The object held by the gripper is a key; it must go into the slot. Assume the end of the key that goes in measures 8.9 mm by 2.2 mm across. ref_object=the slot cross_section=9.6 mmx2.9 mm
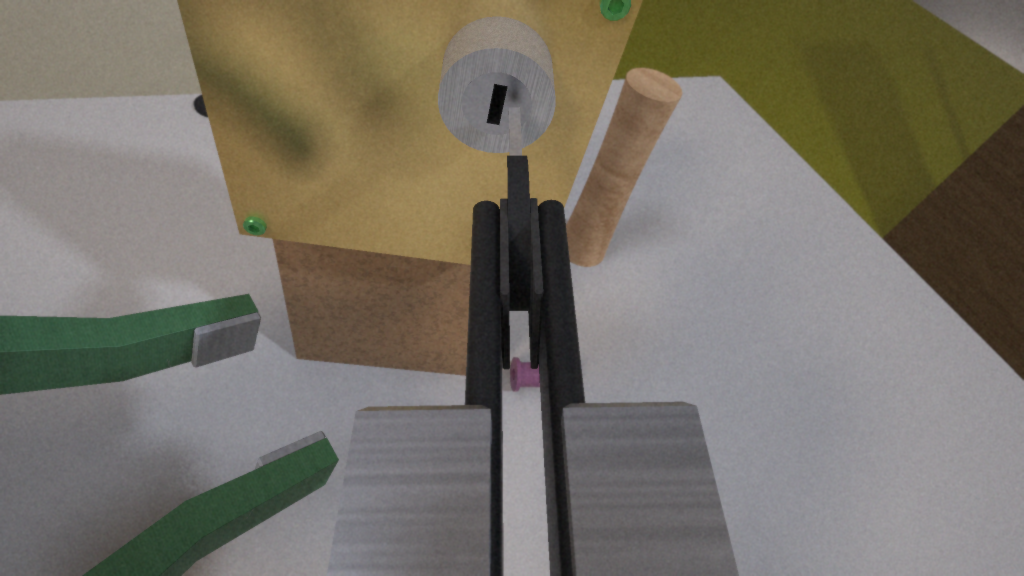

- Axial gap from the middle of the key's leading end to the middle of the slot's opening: 4.0 mm
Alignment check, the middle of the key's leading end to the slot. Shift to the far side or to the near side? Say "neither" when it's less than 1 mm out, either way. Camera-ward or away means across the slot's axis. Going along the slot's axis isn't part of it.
neither
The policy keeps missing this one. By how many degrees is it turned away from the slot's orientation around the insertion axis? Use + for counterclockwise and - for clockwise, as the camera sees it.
12°
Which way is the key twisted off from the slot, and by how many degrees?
Counterclockwise, 12°
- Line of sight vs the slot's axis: 33°
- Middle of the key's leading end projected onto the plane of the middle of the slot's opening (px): [514, 107]
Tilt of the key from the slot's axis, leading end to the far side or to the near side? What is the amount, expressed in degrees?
0°
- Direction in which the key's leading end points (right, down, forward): [-0.02, -0.78, 0.62]
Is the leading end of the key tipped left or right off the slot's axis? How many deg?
Left, 1°
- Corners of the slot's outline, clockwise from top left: [494, 83], [507, 86], [499, 125], [486, 122]
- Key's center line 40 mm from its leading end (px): [518, 261]
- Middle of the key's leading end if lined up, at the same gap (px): [496, 115]
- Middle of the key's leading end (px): [514, 117]
